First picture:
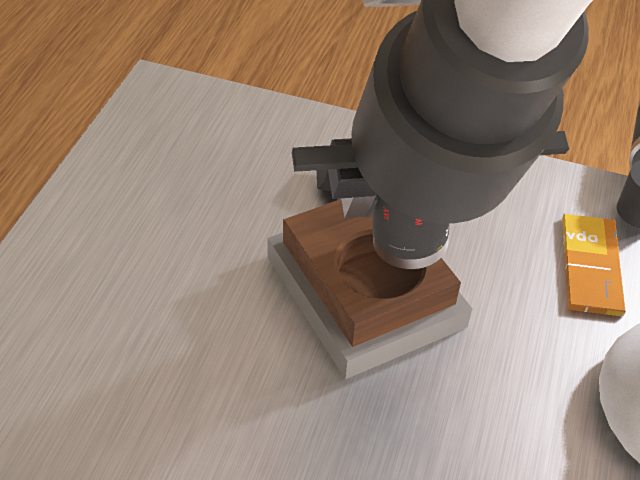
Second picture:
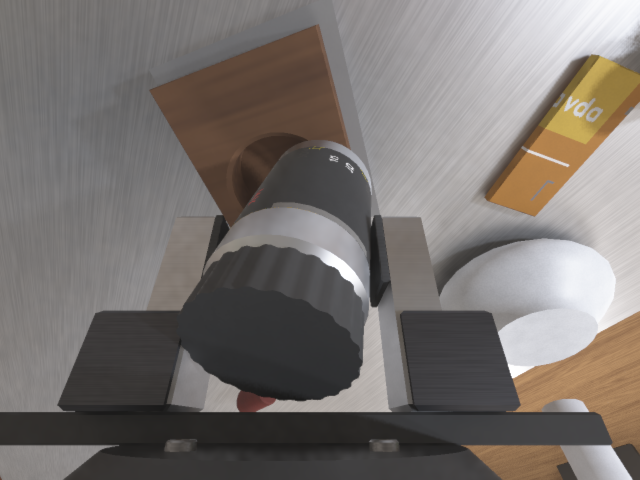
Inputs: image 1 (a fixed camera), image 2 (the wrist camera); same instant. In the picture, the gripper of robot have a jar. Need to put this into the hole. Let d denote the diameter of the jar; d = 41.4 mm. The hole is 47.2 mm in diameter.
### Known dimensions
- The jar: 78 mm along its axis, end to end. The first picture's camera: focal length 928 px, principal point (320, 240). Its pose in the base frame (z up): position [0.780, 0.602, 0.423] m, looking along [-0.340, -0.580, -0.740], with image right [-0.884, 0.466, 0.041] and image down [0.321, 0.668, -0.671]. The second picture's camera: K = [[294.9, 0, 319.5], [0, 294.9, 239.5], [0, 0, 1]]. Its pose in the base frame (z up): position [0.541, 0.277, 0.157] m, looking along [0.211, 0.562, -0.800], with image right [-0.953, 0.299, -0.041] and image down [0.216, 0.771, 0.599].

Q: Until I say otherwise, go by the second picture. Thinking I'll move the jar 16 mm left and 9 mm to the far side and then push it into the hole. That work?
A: No. Tilt the jar's tail end 6 degrees right, pivoting on its leading end. Then make that move, and slide it straight in.
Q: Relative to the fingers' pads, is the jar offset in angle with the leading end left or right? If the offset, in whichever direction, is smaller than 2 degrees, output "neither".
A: right
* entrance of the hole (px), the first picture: (380, 262)
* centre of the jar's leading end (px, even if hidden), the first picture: (410, 242)
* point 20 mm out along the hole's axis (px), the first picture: (383, 238)
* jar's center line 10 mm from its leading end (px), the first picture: (410, 230)
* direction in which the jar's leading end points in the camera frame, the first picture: [0.07, 0.66, 0.75]
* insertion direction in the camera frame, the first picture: [-0.04, 0.67, 0.74]
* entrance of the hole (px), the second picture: (283, 189)
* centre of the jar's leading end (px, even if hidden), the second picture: (321, 187)
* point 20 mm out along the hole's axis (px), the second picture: (275, 212)
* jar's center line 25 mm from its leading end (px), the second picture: (311, 219)
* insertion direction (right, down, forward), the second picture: [0.04, -0.60, 0.80]
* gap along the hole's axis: 8 mm
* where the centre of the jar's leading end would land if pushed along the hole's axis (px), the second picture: (322, 179)
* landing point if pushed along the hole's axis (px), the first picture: (408, 252)
